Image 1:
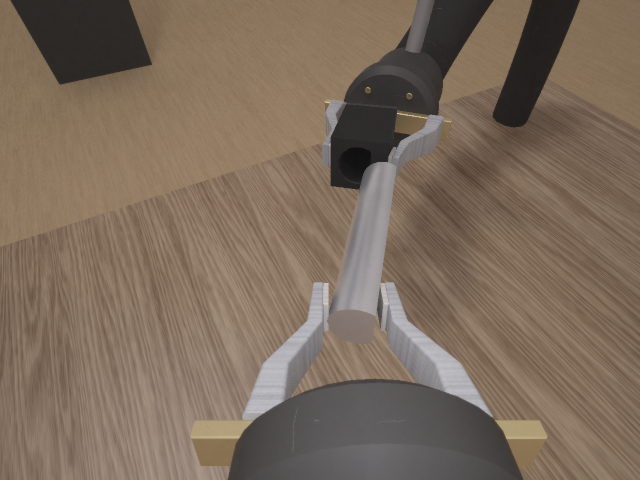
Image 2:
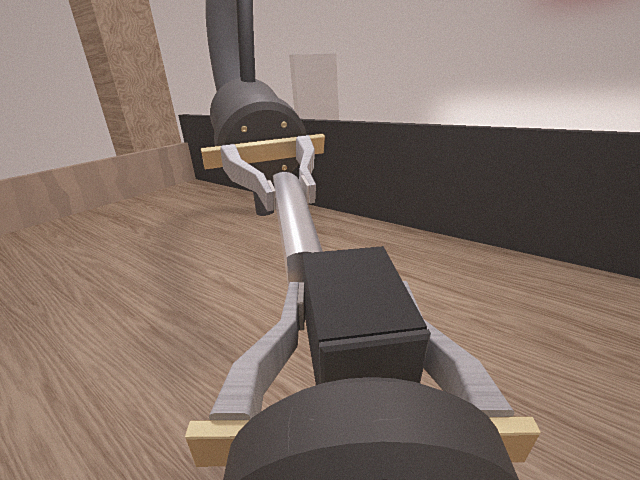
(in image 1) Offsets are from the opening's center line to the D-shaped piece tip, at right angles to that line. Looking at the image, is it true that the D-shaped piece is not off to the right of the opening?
No
